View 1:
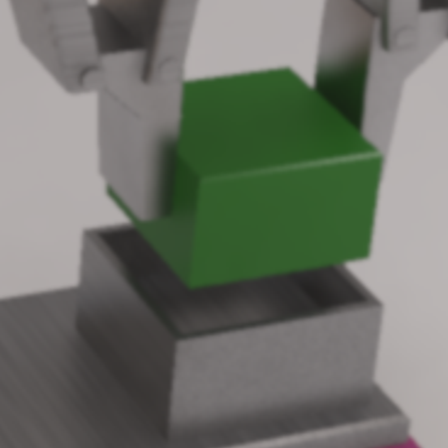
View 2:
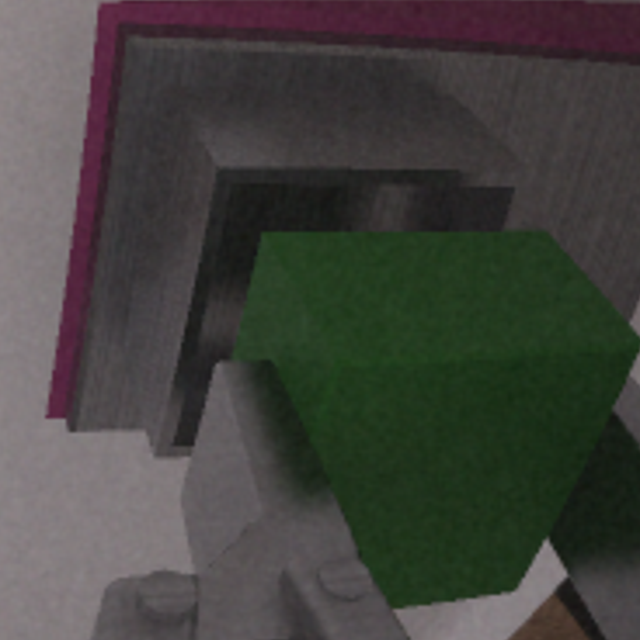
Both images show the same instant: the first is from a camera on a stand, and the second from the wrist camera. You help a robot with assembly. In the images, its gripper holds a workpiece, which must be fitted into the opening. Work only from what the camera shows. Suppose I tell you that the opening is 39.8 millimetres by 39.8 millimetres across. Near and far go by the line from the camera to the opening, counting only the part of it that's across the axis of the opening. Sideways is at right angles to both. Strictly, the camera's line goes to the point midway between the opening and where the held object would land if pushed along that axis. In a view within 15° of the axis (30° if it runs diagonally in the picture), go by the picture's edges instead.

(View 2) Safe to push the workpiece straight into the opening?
Yes. It's lined up and straight, so slide it straight in.
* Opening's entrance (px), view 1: [230, 266]
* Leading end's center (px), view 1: [235, 227]
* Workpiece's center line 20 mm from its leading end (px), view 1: [245, 135]
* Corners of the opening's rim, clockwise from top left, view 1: [96, 233], [275, 204], [369, 301], [182, 333]
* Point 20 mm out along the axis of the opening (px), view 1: [240, 175]
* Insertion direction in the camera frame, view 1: [-0.07, 0.86, 0.51]
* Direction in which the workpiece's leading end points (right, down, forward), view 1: [-0.07, 0.86, 0.51]
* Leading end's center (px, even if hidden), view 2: [369, 364]
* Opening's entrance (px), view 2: [345, 322]
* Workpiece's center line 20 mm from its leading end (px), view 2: [433, 477]
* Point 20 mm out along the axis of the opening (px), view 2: [405, 424]
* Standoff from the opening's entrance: 8.7 mm
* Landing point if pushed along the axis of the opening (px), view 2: [344, 322]
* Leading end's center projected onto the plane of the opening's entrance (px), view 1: [231, 266]
